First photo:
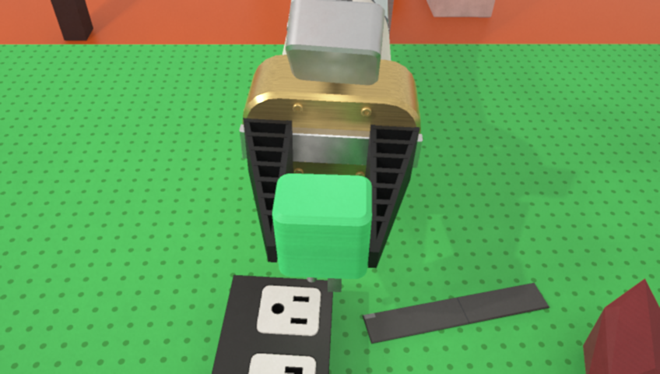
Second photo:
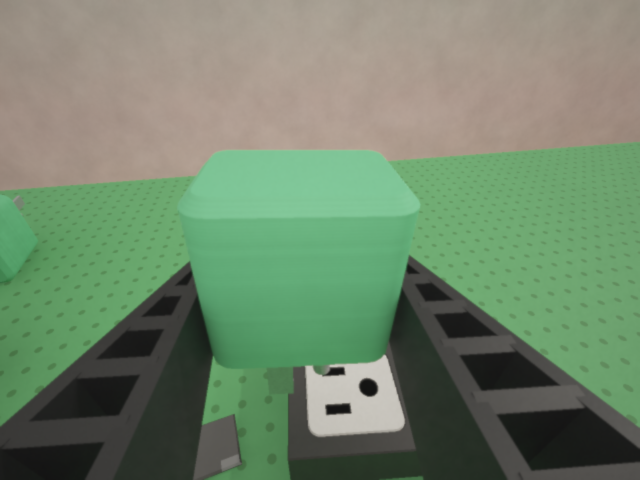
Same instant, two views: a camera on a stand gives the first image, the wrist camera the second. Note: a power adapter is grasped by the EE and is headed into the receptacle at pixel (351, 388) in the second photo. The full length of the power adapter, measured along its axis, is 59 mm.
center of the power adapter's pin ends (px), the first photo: (324, 279)
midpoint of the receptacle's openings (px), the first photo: (289, 309)
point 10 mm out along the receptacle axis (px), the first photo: (289, 297)
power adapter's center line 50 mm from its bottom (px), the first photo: (323, 209)
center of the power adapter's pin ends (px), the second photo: (300, 369)
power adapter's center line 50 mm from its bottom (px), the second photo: (299, 211)
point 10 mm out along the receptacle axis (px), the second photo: (353, 371)
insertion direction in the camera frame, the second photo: [0.01, 0.81, 0.59]
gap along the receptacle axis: 20 mm
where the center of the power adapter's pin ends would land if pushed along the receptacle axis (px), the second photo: (302, 405)
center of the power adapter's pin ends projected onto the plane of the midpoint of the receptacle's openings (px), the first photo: (323, 303)
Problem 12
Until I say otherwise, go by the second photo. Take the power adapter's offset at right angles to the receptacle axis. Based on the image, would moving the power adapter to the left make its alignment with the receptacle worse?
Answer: Yes
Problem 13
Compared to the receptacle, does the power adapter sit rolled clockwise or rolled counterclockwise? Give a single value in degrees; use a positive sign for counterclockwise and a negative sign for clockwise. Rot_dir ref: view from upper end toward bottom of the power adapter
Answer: 0.1
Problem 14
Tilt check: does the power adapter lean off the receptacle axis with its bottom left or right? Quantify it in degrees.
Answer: left, 1.4°
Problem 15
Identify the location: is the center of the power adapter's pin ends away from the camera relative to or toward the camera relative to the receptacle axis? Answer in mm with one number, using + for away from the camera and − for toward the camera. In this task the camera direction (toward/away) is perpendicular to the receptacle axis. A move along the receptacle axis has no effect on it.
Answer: -7
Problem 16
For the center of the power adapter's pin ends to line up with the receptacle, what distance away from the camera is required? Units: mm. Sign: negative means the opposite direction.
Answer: 7
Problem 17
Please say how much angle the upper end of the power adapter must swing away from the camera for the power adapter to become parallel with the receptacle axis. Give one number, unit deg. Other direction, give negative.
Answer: -3.0
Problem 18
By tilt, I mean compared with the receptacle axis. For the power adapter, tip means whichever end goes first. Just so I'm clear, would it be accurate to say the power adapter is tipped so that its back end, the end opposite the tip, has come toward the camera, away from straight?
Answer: No
